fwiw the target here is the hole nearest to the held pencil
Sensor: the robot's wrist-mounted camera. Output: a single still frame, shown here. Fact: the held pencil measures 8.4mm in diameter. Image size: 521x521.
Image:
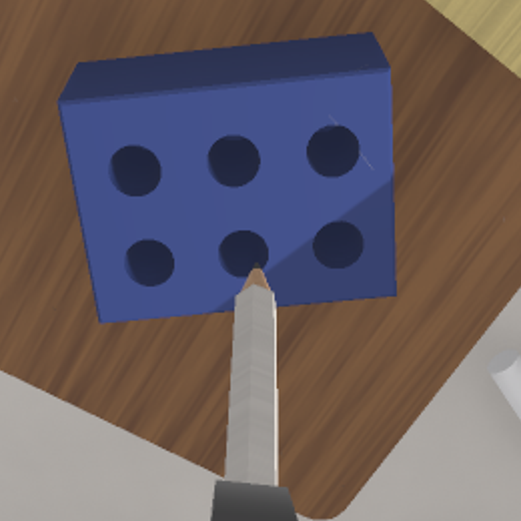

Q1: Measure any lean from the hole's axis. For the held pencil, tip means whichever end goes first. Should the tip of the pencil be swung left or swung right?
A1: It should be swung left.
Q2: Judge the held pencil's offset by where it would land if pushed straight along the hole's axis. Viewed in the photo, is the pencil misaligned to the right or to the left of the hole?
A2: Right
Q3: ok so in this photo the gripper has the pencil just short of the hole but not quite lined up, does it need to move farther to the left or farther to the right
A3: farther to the left
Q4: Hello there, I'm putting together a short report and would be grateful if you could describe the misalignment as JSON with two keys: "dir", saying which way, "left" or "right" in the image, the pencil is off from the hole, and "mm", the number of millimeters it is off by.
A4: {"dir": "right", "mm": 4.8}
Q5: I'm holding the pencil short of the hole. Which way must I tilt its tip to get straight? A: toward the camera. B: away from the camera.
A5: B
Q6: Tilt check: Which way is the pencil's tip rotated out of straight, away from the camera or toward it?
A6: The tip is rotated 2° toward the camera.
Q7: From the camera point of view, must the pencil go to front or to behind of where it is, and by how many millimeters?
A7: To front, 2.0 mm
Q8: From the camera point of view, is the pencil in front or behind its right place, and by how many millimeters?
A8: Behind, 2.0 mm
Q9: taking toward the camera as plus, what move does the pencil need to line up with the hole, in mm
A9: +2.0 mm
